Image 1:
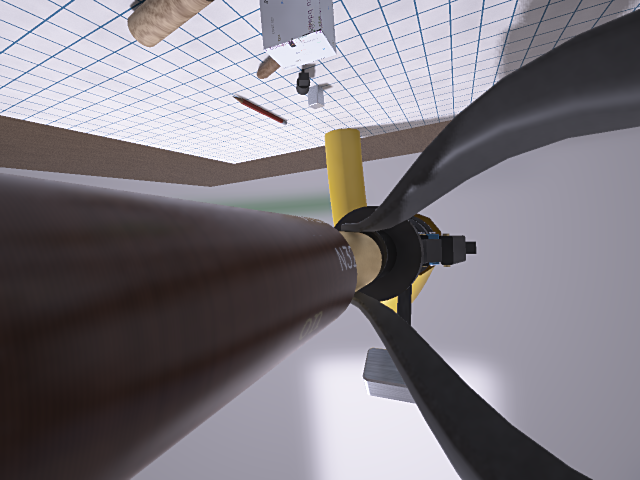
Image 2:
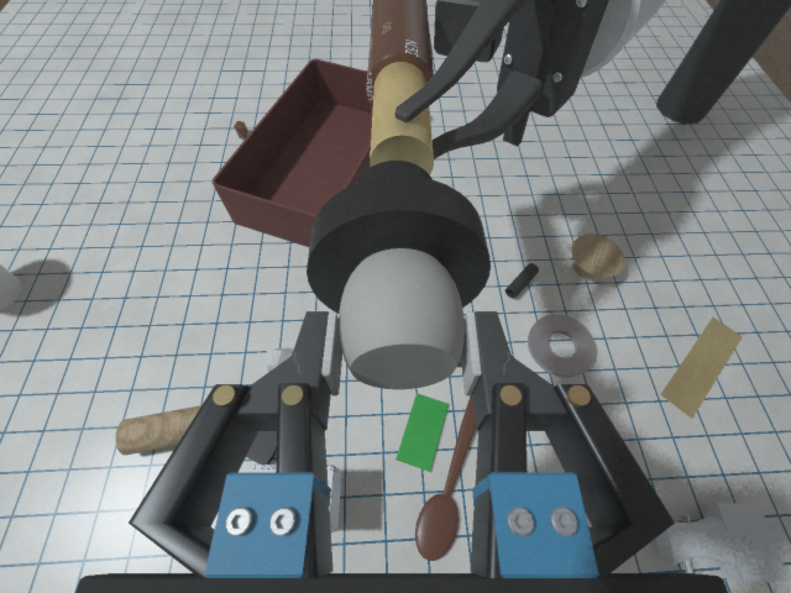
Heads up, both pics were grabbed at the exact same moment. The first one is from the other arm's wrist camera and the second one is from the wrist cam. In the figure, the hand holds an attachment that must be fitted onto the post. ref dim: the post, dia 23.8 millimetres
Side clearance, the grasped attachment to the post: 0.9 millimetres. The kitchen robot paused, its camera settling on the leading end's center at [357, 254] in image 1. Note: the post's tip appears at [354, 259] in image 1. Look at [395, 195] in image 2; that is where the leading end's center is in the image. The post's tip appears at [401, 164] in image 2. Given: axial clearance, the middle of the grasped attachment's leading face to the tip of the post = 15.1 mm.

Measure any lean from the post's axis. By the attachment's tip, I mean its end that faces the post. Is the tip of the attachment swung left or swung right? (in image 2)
It's swung left.
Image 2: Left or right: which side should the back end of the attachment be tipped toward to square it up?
Left
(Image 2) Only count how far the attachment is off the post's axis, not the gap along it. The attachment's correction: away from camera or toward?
Toward the camera.
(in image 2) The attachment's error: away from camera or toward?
Away from the camera.
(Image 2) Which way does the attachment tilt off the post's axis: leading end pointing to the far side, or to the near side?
Far side
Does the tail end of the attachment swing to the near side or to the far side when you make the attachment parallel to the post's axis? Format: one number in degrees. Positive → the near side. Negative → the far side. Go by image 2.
-2
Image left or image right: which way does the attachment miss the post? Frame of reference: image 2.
Image left
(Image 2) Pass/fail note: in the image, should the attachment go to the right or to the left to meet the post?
To the right
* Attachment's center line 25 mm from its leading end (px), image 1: [370, 253]
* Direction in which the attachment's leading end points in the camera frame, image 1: [-0.42, -0.03, -0.91]
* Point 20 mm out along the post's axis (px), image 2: [402, 201]
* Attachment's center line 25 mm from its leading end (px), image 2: [397, 247]
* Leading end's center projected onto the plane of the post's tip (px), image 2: [395, 167]
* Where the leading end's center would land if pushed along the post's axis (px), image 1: [348, 256]
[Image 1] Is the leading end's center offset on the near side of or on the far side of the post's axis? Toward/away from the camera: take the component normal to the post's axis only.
Far side
